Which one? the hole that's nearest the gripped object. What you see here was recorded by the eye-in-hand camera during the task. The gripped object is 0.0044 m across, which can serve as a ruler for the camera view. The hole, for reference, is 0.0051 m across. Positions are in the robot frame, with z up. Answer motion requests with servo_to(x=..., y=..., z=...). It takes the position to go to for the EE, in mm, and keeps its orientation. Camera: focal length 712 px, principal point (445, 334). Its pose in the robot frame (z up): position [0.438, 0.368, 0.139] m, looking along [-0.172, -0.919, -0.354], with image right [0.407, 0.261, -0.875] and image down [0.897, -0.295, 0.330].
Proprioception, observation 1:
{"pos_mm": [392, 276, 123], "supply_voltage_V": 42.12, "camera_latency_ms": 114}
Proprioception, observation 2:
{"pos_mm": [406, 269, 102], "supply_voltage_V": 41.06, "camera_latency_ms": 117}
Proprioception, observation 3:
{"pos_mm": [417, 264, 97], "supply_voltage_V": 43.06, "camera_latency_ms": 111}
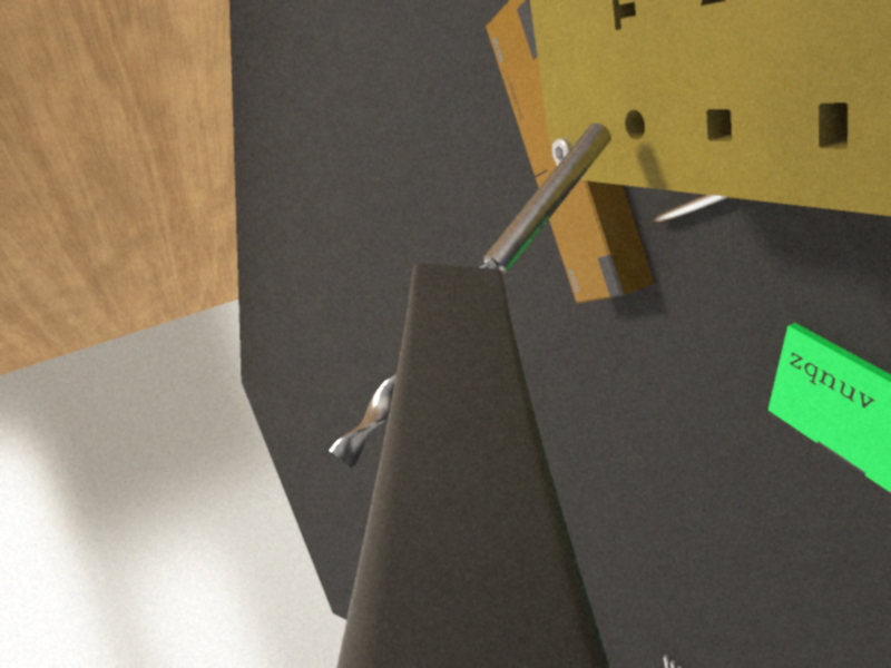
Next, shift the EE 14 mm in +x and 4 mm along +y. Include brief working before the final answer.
Now at [417, 264, 97]
Move by [14, 4, 0]
x: 417 + 14 = 431
y: 264 + 4 = 268
z: 97 + 0 = 97
Final answer: servo_to(x=431, y=268, z=97)
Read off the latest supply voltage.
43.06 V
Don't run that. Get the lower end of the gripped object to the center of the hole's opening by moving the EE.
servo_to(x=418, y=265, z=91)
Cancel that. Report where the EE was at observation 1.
[392, 276, 123]
